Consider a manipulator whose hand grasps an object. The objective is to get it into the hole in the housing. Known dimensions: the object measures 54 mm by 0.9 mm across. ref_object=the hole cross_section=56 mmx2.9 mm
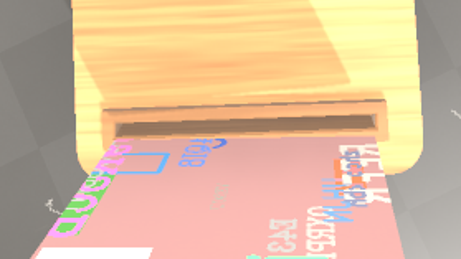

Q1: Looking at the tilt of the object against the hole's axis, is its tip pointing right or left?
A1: Right
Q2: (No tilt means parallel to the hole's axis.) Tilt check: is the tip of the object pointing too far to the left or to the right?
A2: right
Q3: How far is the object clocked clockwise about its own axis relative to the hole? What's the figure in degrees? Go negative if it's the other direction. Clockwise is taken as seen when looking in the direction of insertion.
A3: 0
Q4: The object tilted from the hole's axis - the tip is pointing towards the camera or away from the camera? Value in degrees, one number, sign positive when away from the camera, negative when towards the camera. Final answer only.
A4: 0
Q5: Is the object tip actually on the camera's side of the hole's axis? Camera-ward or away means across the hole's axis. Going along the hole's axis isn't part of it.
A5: No
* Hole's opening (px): (243, 126)
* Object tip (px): (242, 139)
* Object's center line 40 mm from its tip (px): (218, 238)
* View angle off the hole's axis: 19 degrees
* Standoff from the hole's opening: 5.5 mm
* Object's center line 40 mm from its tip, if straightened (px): (231, 238)
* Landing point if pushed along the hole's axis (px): (244, 130)
